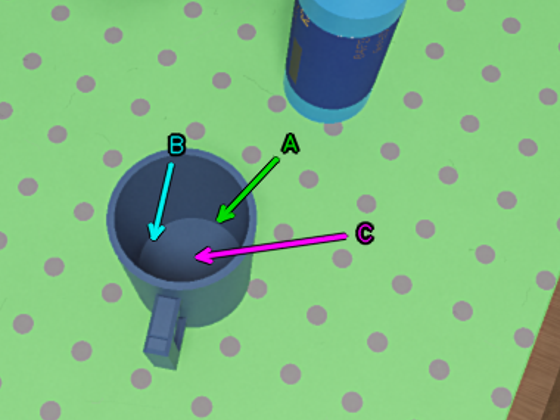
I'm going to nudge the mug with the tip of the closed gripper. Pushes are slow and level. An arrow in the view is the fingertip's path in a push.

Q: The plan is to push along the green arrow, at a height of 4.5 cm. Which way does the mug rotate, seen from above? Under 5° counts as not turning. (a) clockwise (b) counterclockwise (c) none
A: c
